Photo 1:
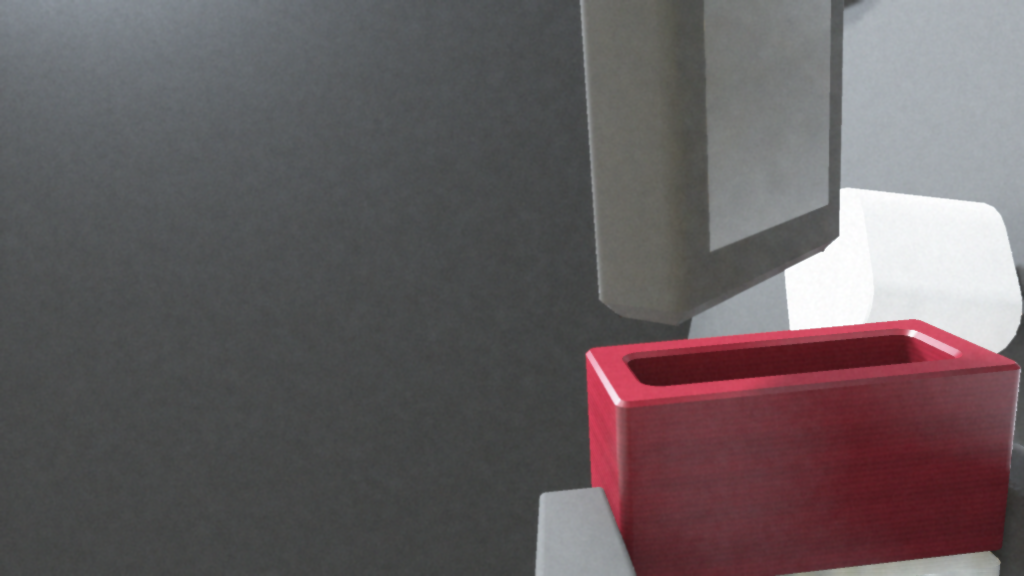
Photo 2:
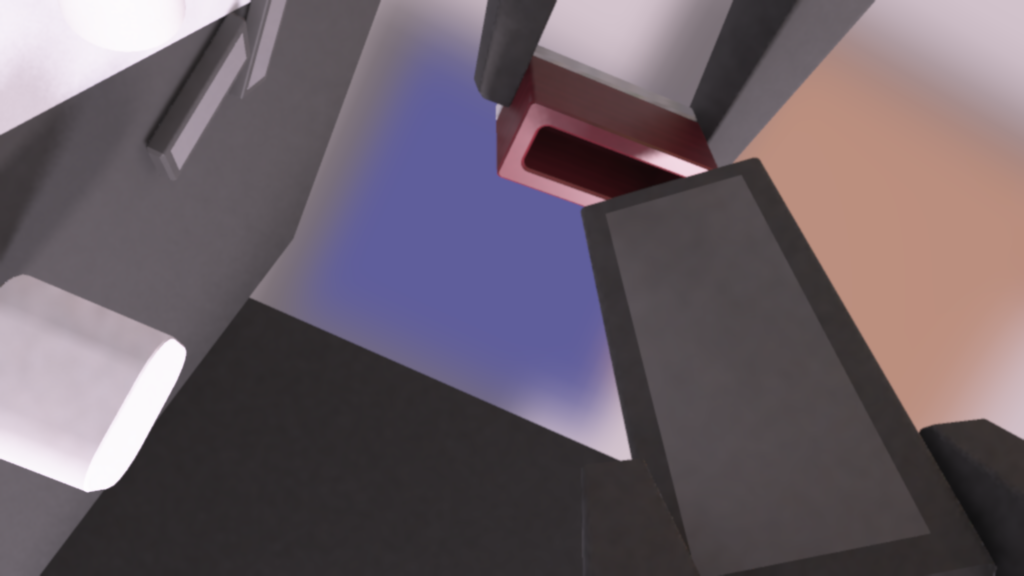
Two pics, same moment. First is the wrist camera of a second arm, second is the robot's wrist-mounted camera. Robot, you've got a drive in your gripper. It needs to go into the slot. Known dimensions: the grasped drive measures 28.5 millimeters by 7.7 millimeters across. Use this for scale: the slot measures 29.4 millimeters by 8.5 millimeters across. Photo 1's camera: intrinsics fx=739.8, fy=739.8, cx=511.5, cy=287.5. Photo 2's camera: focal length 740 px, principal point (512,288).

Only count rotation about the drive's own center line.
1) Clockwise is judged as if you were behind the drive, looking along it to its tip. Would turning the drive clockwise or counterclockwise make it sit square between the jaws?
Clockwise
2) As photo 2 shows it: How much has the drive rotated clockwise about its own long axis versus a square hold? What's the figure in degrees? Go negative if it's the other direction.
-16
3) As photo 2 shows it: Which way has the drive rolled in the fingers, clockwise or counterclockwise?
Counterclockwise
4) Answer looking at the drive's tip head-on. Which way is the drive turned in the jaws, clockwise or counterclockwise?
Clockwise
